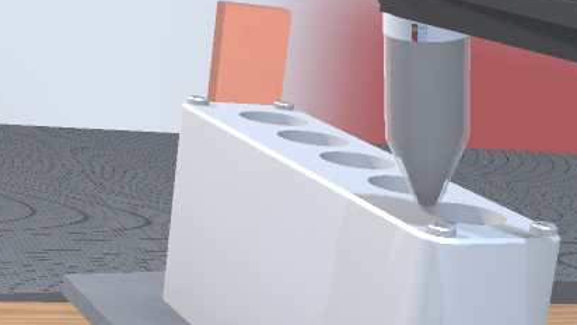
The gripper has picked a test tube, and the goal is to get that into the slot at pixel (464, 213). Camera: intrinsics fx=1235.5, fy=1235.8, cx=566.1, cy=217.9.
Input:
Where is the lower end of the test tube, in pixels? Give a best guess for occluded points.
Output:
(427, 206)
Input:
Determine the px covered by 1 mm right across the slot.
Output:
3.9
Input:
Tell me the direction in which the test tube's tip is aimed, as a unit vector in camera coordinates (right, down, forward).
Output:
[-0.04, 0.93, 0.38]
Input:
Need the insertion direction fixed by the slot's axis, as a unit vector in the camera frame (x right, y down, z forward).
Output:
[-0.17, 0.96, 0.21]
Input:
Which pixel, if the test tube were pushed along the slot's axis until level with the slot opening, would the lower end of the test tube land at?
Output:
(425, 218)
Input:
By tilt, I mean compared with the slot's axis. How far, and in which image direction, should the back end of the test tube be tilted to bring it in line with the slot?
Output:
8° to the right
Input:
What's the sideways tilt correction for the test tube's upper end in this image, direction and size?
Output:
Right, 8°
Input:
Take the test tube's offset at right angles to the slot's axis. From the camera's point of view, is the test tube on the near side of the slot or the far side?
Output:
The near side.
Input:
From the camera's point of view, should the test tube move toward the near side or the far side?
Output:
Toward the far side.
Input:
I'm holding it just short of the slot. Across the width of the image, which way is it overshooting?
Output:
To the left.
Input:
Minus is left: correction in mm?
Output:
9 mm
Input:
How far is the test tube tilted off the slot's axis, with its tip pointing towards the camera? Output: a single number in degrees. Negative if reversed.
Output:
-9
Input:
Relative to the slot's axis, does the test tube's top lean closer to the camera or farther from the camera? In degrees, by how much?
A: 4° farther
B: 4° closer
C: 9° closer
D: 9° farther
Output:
C
